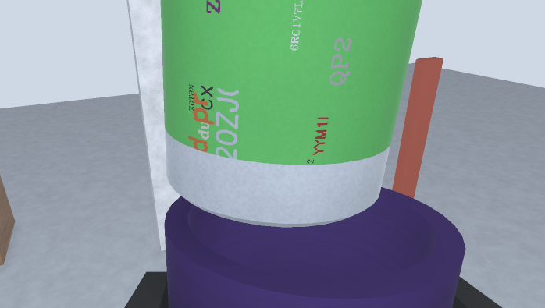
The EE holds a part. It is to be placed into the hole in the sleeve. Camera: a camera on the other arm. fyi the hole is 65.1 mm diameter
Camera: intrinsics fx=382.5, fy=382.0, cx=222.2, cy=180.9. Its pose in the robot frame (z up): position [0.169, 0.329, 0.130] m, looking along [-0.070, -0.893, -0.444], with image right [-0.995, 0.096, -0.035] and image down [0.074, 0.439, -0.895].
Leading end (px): (270, 178)
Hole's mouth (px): (304, 214)
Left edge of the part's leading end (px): (178, 169)
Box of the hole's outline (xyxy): [187, 178, 434, 279]
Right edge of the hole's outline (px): (428, 223)
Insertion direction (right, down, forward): [0.00, 0.95, 0.32]
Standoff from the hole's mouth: 11 mm
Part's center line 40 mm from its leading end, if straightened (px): (277, 18)
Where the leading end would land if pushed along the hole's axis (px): (268, 214)
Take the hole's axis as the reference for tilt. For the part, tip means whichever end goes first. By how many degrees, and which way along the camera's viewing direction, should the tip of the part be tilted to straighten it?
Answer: 5° toward the camera
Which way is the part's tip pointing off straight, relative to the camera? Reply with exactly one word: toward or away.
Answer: away
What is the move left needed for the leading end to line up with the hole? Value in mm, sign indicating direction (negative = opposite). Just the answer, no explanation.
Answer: -10
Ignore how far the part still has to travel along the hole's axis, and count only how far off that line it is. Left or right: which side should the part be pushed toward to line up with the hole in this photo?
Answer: right
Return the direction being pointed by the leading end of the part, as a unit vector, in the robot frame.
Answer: [0.07, 0.03, -1.00]
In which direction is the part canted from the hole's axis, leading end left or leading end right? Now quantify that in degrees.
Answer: Left, 3°
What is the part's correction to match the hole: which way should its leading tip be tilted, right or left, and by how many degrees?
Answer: Right, 3 degrees
